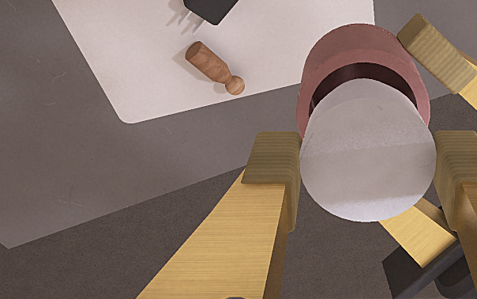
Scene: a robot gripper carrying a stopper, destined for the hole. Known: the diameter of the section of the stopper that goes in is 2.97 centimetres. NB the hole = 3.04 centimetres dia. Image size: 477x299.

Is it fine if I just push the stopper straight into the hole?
Yes. It's lined up and straight, so slide it straight in.

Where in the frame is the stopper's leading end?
(362, 117)

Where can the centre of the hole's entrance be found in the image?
(363, 115)

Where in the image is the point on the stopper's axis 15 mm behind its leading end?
(365, 139)

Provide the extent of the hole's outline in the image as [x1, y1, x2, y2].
[308, 62, 417, 164]

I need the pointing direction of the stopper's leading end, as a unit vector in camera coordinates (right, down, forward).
[-0.02, -0.45, 0.89]

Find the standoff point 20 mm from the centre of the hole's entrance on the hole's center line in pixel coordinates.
(366, 145)

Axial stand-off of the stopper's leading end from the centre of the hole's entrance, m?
0.0014 m

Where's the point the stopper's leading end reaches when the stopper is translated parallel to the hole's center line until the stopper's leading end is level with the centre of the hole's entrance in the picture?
(362, 116)

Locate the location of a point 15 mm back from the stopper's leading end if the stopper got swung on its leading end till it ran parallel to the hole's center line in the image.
(364, 139)

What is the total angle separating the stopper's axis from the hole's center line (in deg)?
0
